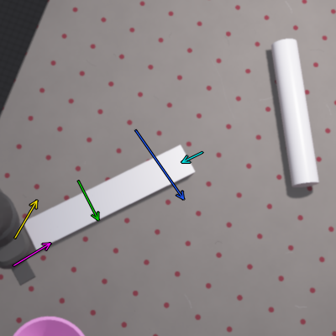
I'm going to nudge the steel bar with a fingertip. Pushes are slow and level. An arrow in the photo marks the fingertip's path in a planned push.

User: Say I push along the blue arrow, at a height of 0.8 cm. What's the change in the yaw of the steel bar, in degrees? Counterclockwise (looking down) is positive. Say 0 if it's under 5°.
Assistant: -28
